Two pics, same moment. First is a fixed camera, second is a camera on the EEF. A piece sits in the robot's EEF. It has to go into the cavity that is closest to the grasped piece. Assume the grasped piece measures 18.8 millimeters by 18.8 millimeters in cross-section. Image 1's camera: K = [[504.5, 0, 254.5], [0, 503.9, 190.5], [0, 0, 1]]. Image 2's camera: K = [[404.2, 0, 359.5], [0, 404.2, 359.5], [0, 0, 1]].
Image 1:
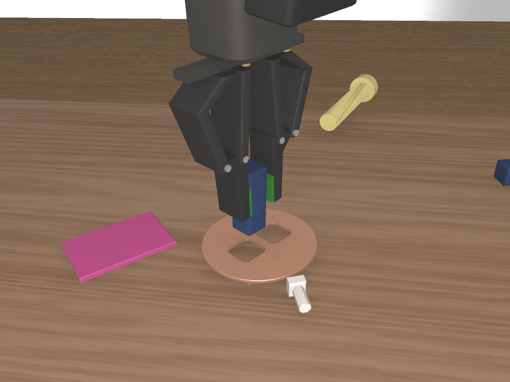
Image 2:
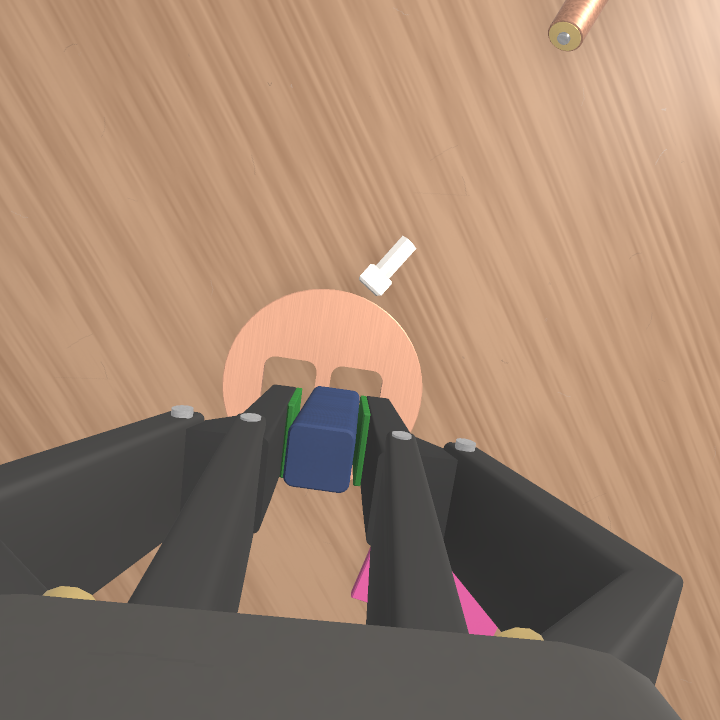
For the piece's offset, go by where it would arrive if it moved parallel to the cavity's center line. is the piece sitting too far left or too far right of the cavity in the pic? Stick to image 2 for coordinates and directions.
too far left
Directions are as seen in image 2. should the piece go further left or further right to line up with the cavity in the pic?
further right
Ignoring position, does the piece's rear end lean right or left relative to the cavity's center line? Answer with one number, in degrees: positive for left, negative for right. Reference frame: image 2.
4
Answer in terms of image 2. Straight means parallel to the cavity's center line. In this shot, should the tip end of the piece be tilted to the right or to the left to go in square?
It should be tilted to the left.
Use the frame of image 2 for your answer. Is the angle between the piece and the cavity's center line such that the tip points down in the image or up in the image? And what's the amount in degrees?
Down, 1°
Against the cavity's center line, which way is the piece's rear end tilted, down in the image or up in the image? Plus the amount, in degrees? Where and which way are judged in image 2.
Up, 1°
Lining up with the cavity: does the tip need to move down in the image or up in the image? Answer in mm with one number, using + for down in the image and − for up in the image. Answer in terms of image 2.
-3.3
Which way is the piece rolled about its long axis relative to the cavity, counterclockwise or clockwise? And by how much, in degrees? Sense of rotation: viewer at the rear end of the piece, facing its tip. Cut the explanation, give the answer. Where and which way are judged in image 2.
Counterclockwise, 1°
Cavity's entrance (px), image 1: (246, 249)
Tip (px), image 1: (249, 226)
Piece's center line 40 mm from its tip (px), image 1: (249, 178)
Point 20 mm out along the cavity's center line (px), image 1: (245, 227)
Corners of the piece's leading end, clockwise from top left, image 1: (232, 226), (248, 217), (265, 226), (249, 236)
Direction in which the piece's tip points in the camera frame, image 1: [-0.01, 0.87, 0.50]
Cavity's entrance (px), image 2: (354, 394)
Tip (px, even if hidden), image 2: (334, 410)
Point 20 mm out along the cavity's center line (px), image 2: (355, 406)
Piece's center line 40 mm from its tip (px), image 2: (322, 446)
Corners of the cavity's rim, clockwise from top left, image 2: (332, 364), (384, 372), (375, 422), (324, 415)
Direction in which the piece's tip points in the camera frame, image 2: [0.02, -0.14, 0.99]
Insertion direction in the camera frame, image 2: [-0.04, -0.15, 0.99]
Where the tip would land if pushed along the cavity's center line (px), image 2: (334, 401)
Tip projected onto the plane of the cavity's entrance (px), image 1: (249, 242)
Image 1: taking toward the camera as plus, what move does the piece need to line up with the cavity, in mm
+8.7 mm
